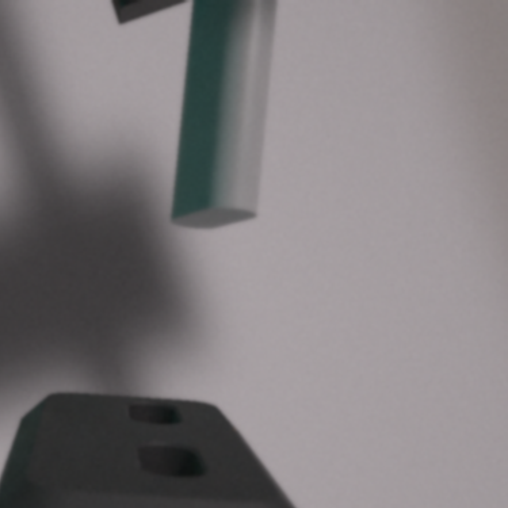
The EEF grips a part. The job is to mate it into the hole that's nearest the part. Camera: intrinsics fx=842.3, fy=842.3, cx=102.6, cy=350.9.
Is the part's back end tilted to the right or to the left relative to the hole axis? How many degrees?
1° right
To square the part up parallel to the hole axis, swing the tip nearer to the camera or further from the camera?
further
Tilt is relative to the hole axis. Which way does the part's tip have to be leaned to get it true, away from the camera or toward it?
Away
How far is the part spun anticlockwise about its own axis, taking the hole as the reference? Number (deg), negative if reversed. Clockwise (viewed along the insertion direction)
+22
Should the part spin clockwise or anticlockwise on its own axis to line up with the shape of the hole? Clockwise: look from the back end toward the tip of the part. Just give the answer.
clockwise
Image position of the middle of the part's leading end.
(211, 218)
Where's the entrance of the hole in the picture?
(169, 458)
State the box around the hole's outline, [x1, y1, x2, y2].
[137, 442, 205, 476]
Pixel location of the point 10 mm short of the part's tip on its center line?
(226, 73)
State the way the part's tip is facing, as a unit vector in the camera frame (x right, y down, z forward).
[-0.10, 0.99, -0.04]
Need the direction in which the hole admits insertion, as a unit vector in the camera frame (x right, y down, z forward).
[-0.07, 0.99, 0.14]
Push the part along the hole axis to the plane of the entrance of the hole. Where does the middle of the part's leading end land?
(190, 462)
